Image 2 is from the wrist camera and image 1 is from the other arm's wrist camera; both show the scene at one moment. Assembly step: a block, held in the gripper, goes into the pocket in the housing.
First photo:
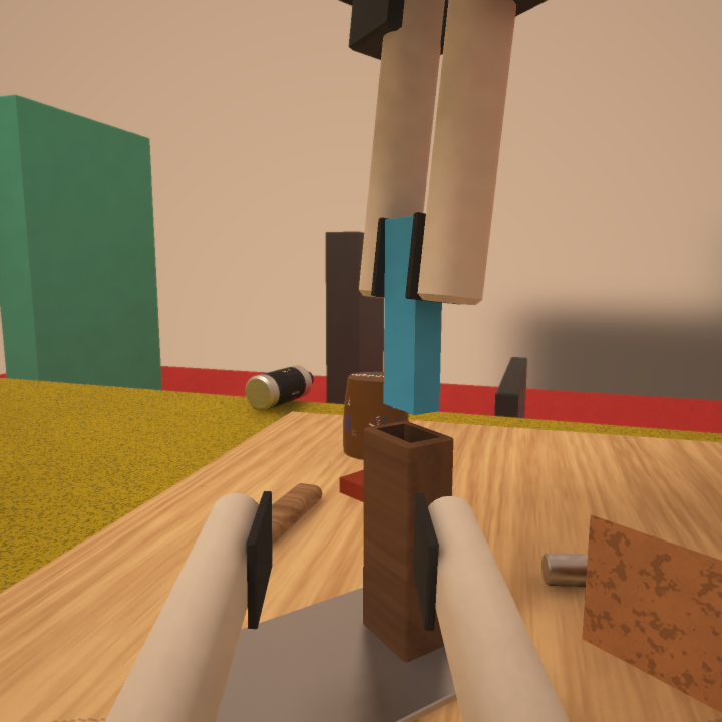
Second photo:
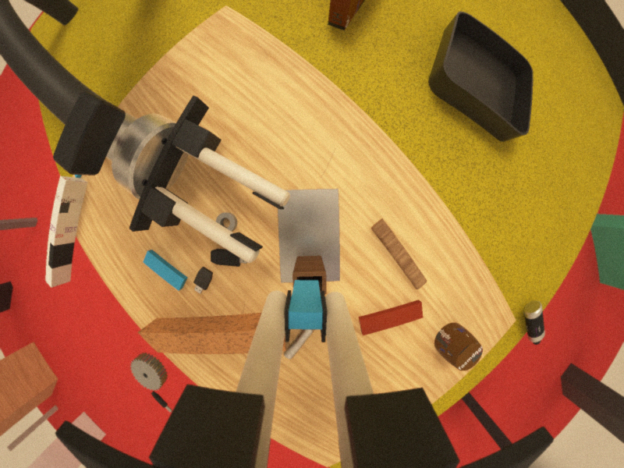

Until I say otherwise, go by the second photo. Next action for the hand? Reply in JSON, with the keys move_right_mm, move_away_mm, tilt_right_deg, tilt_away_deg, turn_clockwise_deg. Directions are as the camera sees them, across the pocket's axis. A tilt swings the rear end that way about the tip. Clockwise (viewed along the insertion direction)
{"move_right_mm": 2.0, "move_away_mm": 0.4, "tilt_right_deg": 0, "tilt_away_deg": 0, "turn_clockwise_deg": -3}
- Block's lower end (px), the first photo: [410, 407]
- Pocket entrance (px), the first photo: [407, 432]
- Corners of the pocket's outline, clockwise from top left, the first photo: [375, 428], [404, 423], [441, 437], [410, 443]
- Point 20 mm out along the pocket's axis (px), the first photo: [408, 361]
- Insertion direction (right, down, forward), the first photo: [0.00, 0.99, 0.15]
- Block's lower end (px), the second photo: [306, 286]
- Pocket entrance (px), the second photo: [309, 283]
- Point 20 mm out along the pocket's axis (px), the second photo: [309, 293]
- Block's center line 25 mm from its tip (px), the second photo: [306, 300]
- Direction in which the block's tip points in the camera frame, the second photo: [-0.01, -0.09, 1.00]
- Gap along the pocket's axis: 7.6 mm
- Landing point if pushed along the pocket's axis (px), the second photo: [306, 283]
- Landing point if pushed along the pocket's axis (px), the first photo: [410, 434]
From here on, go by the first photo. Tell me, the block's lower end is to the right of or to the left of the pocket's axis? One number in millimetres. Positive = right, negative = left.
+0.8
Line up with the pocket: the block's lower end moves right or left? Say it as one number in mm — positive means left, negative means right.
+0.8
